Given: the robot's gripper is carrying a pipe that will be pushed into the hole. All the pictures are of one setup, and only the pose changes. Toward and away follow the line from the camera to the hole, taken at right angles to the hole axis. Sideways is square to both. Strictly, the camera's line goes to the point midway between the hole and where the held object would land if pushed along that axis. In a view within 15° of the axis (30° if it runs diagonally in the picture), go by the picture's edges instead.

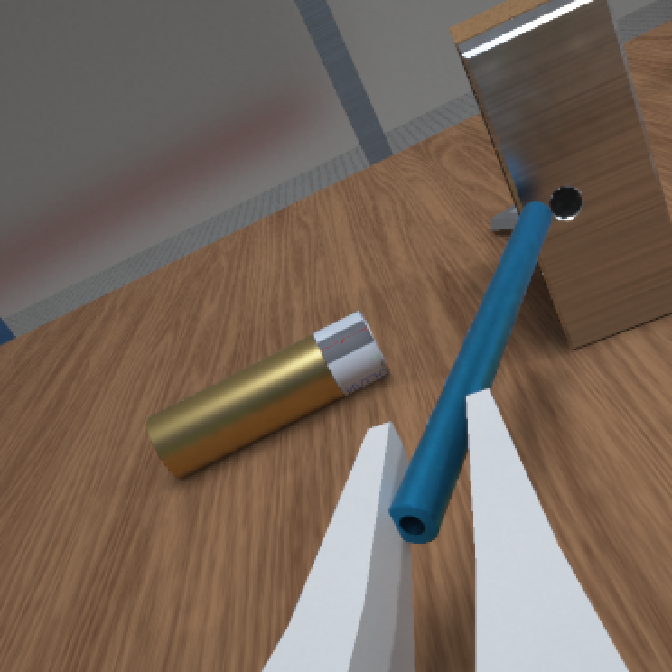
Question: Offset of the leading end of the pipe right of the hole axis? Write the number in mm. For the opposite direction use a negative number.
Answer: -7.1
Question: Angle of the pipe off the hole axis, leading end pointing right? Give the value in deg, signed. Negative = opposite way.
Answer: 17.5
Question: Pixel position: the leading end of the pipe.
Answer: [536, 216]
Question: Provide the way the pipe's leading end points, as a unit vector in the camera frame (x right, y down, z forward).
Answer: [0.27, -0.60, 0.75]

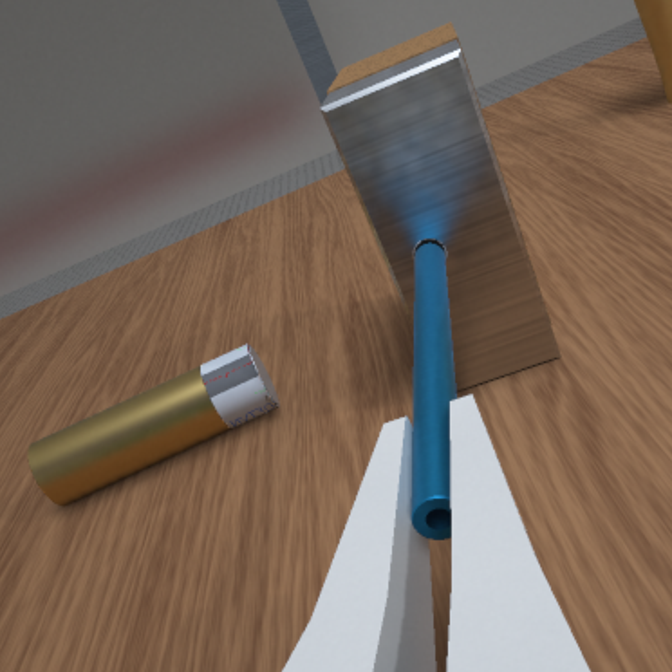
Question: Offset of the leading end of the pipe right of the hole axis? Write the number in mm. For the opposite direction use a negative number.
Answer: 0.0
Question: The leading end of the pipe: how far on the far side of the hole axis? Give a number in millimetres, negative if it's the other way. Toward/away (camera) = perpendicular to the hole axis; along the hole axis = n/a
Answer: 0.0
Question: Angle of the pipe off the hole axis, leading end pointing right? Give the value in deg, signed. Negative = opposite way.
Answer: 0.0
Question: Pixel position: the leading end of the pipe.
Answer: [429, 258]
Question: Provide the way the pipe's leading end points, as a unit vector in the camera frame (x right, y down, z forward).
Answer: [-0.01, -0.52, 0.86]
